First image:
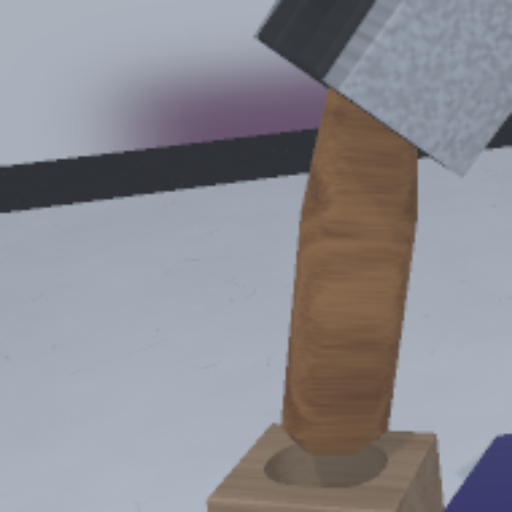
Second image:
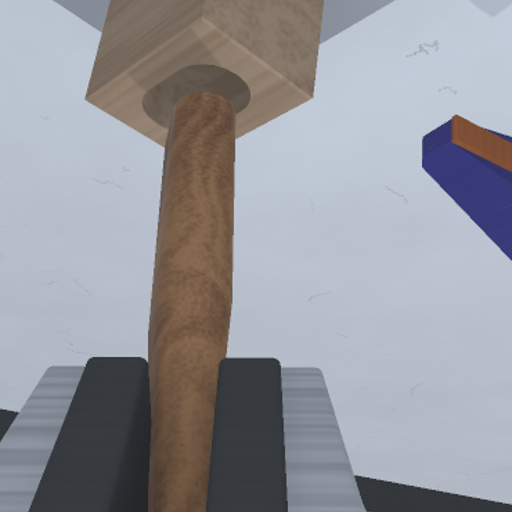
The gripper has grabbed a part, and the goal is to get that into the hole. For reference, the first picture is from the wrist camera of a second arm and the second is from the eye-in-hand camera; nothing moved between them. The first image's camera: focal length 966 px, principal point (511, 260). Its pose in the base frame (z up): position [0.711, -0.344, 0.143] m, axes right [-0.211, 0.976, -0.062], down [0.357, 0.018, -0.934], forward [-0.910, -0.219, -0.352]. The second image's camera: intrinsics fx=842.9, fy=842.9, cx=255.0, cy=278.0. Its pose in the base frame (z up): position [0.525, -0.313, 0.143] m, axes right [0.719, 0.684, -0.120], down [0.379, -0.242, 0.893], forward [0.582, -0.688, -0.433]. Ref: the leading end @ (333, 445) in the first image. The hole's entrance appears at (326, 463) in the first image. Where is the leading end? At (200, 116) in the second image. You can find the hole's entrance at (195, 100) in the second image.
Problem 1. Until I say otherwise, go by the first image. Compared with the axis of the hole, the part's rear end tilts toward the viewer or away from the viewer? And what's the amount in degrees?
toward, 3 deg

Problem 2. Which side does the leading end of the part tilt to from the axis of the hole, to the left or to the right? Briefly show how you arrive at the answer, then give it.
Leading end at (333, 445)
50 mm back along its center line: (368, 142)
If it were straight, that would be at (288, 138)
The difference has a component of 77.9 px to the right
At about 7.18 px/mm, that's 77.9 / 7.18 = 10.8 mm
Its rear end leans asin(10.8 / 50) = 12° that way, so its leading end points to the left
Answer: left

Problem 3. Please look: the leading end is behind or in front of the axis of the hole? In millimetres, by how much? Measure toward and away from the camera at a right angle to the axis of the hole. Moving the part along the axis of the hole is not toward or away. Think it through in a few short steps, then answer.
The first image: leading end at (333, 445), hole at (326, 463)
The second image: leading end at (200, 116), hole at (195, 100)
Let g be the gap along the axis, d the offset away from the first image's camera, and s the offset to the right in the first image
s ≈ 1.5 mm
In the first image it looks 2.6 mm out along the axis: 0.86 g + 0.52 d = 2.6
In the second image it looks 1.2 mm across the axis (right is positive): -0.99 d + 0.12 s = 1.2
Solving: g = 3.6 mm, d = -1.0 mm
Answer: in front, 1.0 mm

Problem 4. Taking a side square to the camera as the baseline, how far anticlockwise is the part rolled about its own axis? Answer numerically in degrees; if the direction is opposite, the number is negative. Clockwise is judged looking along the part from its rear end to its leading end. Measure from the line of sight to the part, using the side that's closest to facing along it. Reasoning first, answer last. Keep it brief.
Across its leading end, its midline runs from (301, 446) to (364, 444)
Square to the camera, that would run from (301, 442) to (364, 447)
So it's rolled about 12° anticlockwise
Answer: 12

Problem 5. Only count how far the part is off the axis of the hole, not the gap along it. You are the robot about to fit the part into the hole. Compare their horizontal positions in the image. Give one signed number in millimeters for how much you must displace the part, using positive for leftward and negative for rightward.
+1.5 mm

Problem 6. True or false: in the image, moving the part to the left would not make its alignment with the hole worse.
True

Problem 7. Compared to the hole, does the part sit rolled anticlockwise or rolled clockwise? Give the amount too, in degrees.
anticlockwise, 30 deg

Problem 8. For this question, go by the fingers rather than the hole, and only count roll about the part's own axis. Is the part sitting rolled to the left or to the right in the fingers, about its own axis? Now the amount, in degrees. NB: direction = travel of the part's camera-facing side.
left, 14 deg

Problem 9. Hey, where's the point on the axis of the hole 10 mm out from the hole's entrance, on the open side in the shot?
(317, 409)

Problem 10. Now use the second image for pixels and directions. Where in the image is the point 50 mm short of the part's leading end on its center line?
(184, 395)

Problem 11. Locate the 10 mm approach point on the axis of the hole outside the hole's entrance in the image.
(185, 152)

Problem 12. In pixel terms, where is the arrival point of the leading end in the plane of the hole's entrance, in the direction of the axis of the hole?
(203, 97)

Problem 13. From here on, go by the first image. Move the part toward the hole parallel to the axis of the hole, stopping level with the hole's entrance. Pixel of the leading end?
(336, 465)

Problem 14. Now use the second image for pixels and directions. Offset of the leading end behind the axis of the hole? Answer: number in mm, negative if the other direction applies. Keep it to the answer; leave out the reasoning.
-1.3
